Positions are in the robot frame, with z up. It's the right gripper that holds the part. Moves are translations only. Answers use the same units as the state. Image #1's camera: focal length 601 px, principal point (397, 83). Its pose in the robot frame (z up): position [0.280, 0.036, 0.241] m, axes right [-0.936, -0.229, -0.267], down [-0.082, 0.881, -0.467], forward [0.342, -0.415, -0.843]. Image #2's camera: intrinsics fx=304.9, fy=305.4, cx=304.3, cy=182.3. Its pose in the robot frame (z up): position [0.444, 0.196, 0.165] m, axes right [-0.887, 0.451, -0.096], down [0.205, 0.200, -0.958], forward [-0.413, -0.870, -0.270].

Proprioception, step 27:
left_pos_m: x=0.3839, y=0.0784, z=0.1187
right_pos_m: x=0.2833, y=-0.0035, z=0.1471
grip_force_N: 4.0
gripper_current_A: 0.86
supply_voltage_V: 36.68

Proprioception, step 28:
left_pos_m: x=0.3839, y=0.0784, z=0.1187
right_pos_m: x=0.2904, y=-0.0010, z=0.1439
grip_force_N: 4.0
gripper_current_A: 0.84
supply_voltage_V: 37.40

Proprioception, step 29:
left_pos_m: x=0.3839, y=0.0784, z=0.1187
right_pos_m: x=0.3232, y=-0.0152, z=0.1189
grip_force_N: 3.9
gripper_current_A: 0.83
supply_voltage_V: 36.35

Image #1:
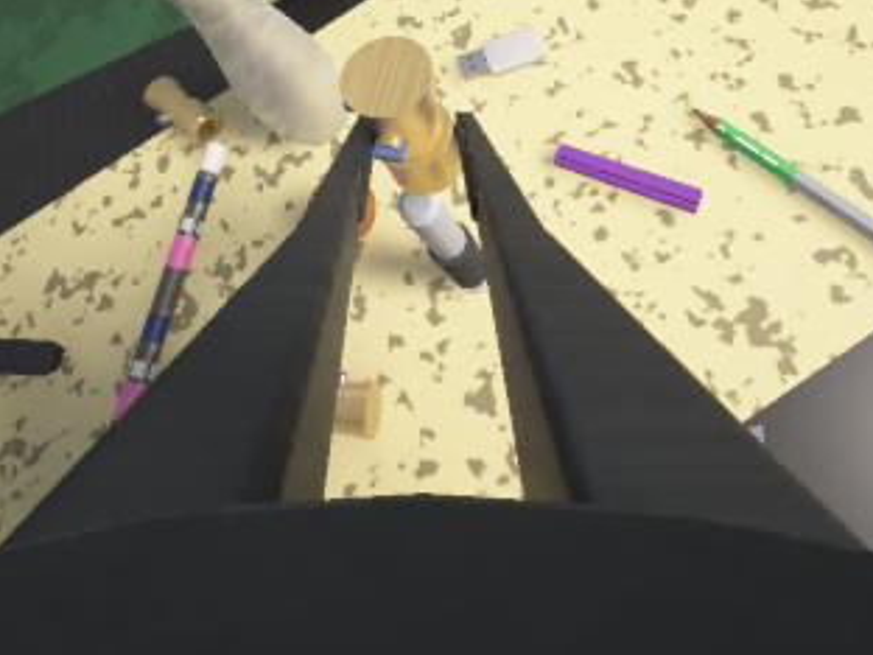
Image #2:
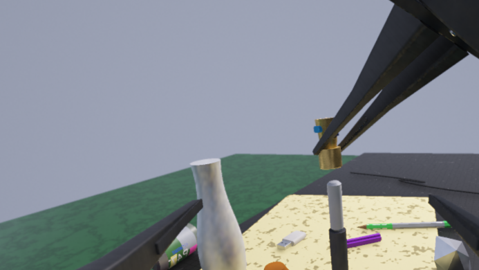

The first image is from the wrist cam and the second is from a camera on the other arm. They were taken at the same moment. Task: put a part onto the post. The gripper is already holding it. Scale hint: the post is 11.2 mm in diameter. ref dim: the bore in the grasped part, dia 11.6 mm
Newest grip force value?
3.9 N
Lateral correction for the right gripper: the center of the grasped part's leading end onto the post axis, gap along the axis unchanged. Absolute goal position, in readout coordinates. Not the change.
x=0.3264, y=-0.0074, z=0.1189
